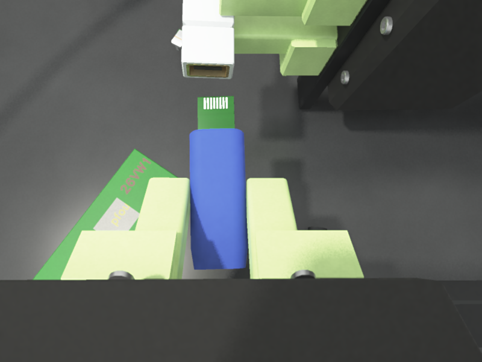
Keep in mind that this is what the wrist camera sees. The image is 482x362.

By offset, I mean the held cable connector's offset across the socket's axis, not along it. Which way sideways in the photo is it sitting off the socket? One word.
right

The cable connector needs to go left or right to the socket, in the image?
Left

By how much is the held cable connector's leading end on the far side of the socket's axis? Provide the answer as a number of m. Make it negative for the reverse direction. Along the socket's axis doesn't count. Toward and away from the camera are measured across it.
0.0006

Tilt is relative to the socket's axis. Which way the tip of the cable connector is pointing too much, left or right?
It points too much to the left.

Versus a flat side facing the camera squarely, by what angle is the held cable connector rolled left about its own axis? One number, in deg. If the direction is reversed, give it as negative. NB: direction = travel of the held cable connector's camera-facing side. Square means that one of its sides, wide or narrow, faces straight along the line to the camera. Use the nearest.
3

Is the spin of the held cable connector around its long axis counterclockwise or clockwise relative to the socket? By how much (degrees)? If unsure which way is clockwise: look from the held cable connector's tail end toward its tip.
5° counterclockwise
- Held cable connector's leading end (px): (216, 100)
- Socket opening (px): (207, 70)
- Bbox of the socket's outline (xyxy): [188, 65, 226, 76]
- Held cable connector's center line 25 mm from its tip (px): (217, 178)
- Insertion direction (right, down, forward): [0.00, -0.98, 0.18]
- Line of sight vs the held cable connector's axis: 68°
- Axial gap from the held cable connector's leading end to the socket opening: 0.0094 m
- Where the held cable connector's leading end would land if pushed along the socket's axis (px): (216, 72)
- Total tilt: 2°
